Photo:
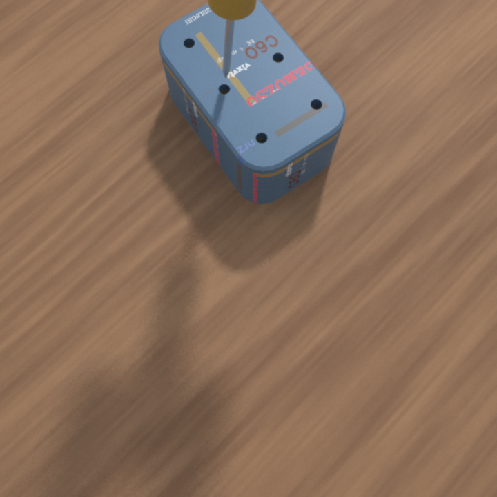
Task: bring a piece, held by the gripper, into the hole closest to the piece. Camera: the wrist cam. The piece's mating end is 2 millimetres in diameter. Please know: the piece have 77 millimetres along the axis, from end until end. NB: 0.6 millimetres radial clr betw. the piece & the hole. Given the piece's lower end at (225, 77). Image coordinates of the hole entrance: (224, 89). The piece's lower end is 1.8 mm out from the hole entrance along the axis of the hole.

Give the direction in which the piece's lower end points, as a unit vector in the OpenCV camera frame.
[-0.09, 0.30, 0.95]

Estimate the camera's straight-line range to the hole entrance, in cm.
14.8 cm

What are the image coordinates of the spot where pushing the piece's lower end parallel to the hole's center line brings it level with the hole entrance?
(225, 81)

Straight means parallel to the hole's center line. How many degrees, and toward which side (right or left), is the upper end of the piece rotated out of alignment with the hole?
5° to the right

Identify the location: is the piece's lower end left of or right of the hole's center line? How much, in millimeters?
Right, 0.6 mm

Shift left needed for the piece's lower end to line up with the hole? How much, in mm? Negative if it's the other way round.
0.6

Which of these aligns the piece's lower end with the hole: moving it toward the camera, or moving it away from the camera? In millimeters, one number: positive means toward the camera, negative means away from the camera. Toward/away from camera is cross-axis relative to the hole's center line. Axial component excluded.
2.3

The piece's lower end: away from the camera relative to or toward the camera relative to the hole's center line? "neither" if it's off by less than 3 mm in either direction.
neither
